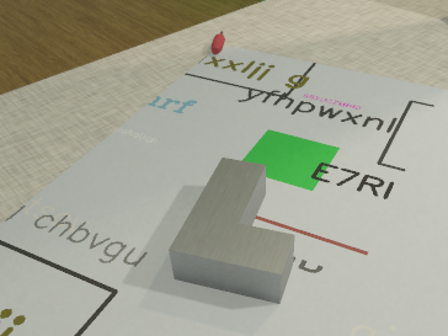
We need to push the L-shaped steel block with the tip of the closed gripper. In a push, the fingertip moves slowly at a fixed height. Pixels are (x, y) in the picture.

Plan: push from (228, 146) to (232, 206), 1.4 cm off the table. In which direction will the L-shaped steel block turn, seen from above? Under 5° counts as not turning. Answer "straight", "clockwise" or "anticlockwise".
straight

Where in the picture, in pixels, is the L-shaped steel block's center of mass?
(232, 230)

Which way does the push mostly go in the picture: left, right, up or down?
down
